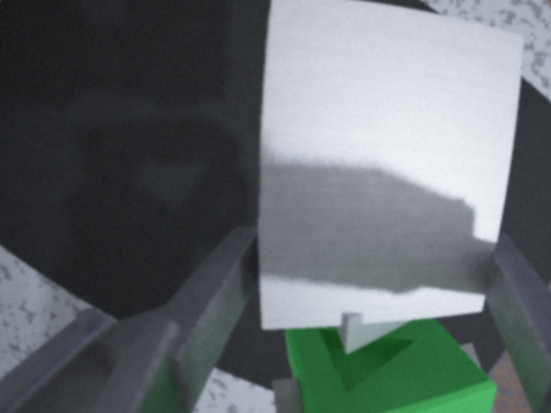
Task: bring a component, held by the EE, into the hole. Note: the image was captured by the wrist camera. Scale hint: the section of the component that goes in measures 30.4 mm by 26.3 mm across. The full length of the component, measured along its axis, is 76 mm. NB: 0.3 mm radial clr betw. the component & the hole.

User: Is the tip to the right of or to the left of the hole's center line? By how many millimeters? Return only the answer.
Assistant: Right, 1.0 mm
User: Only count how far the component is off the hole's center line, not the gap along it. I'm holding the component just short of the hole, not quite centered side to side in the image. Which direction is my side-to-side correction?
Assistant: Leftward.
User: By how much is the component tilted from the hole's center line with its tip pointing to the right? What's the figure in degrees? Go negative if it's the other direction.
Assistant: -4
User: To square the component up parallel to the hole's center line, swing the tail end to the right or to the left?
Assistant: Left
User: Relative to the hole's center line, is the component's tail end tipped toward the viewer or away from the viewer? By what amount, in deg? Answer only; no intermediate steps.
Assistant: Away, 1°
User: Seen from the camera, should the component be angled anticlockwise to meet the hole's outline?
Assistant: Yes
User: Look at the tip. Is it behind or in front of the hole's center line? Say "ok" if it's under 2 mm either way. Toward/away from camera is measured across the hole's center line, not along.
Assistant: In front
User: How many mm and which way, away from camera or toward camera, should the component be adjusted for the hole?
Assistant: 3.4 mm away from the camera.
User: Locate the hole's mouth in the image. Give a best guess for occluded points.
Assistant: (360, 350)
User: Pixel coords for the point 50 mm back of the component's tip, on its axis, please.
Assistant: (382, 131)
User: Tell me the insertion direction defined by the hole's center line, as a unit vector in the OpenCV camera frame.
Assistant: [-0.01, 0.95, 0.30]
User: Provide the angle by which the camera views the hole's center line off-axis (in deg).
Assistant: 52°
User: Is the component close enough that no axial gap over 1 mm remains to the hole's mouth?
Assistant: No
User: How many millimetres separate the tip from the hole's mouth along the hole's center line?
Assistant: 13.2 mm
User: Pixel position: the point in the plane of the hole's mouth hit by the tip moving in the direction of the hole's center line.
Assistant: (364, 357)
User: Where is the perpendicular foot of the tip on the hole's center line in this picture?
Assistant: (360, 313)
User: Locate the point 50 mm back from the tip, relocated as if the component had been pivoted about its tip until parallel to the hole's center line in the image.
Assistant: (365, 131)
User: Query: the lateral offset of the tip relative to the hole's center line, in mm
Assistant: 3.5 mm
